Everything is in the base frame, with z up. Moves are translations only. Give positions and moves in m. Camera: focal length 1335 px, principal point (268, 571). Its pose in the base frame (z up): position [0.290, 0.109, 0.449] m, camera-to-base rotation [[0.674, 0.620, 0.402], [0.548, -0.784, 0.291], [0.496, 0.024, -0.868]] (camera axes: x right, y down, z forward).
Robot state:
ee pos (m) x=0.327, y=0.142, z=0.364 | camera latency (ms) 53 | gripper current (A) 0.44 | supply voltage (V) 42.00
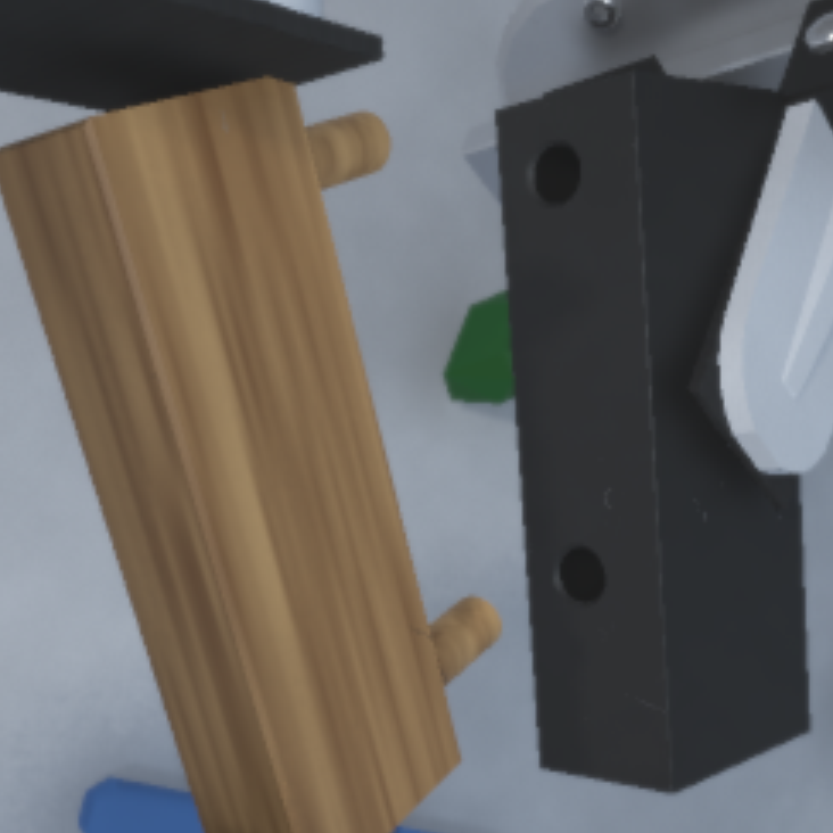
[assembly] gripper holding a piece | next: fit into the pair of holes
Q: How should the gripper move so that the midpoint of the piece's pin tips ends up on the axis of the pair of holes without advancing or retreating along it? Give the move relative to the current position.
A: x=-0.001, y=-0.001, z=-0.010

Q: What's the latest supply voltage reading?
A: 42.00 V
